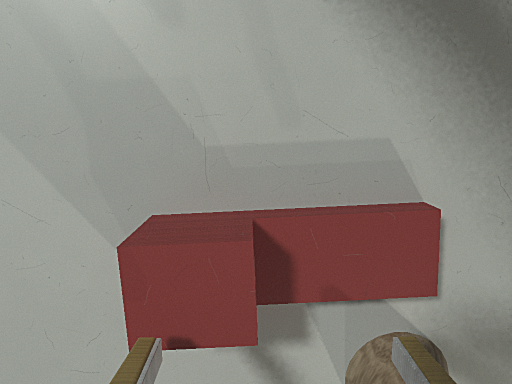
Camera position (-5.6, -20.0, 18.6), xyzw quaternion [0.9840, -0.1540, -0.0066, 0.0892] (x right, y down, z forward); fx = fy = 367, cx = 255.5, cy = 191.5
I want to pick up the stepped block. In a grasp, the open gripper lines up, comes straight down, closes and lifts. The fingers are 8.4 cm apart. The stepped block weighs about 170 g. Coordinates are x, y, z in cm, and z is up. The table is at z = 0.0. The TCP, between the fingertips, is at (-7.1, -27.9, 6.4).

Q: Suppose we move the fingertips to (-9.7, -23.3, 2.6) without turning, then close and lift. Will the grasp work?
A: Yes

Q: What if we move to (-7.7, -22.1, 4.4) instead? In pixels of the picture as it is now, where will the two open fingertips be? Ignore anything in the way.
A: (106, 195) and (320, 196)

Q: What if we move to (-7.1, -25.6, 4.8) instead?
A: (152, 275) and (362, 274)
